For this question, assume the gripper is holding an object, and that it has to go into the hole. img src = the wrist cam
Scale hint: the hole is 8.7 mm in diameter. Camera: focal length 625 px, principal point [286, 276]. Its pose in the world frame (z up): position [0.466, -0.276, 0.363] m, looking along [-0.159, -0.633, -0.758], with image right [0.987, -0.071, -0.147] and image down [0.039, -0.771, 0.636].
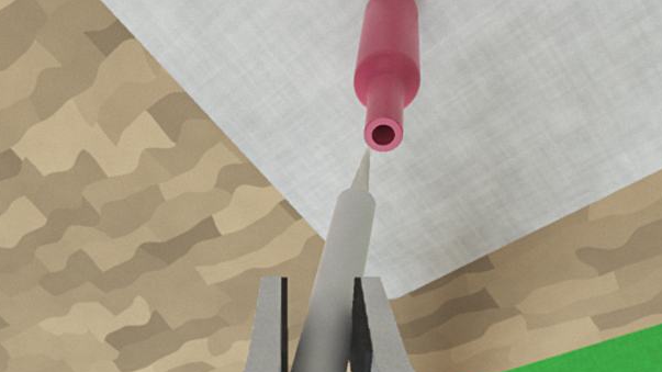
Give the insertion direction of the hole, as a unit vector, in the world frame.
[0.00, 0.00, -1.00]

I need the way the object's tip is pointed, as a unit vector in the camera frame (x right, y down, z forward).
[0.21, -0.63, 0.75]

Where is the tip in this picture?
[368, 148]

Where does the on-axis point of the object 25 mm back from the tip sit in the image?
[360, 185]

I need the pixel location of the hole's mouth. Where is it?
[383, 135]

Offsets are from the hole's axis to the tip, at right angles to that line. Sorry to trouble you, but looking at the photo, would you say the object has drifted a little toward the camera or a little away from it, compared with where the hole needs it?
toward

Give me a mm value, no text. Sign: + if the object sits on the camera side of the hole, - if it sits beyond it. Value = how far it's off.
5

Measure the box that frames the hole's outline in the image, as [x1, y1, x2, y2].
[371, 124, 395, 145]

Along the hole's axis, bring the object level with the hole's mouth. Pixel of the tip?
[371, 121]

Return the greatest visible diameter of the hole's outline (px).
23

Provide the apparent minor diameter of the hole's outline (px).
21

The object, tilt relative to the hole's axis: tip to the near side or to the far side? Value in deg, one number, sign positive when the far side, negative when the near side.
0

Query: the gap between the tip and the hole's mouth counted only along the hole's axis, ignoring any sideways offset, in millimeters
20

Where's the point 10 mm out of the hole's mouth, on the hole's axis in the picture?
[382, 148]

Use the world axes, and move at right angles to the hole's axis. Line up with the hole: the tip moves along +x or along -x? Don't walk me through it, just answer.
+x

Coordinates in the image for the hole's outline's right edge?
[395, 135]

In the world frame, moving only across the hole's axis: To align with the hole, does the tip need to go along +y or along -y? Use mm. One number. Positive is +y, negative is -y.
-5

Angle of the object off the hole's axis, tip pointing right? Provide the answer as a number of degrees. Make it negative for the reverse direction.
3

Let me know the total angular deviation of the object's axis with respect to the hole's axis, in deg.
3

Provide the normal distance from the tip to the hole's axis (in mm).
7
